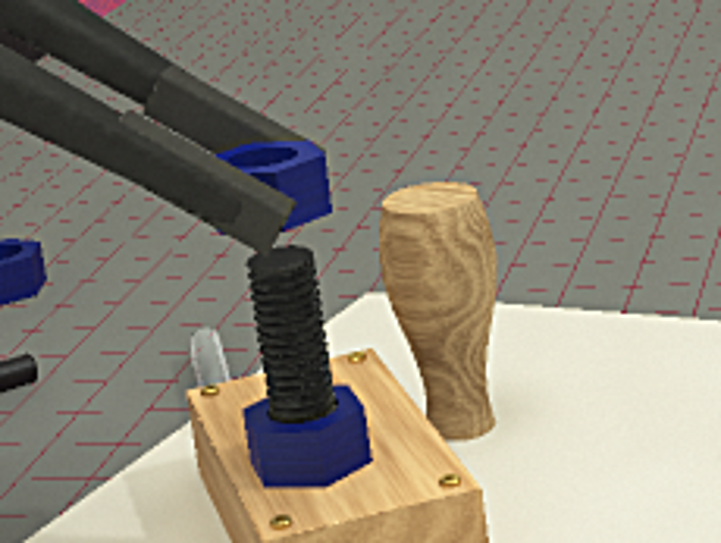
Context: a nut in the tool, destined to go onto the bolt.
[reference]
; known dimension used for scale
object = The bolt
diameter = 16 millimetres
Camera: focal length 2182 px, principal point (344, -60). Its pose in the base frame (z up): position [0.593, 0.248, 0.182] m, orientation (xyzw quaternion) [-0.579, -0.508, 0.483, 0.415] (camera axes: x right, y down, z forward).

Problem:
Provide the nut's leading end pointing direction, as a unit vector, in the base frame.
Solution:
[0.03, -0.01, -1.00]

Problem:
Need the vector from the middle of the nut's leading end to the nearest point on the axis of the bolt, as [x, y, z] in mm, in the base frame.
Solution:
[-3.6, 0.7, 0.0]

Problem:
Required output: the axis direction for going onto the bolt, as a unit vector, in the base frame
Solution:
[0.00, 0.00, -1.00]

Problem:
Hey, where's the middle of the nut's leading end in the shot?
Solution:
(269, 216)

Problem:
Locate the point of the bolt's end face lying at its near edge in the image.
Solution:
(281, 267)

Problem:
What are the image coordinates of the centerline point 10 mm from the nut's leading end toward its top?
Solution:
(263, 172)

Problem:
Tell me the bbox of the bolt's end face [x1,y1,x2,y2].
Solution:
[248, 245, 311, 268]

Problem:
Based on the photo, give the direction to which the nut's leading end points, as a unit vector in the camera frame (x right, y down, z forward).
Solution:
[0.12, 0.98, 0.15]

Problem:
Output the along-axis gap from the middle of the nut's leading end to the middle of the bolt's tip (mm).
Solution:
10.9

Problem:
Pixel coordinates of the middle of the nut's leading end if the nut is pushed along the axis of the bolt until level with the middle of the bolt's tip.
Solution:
(276, 262)
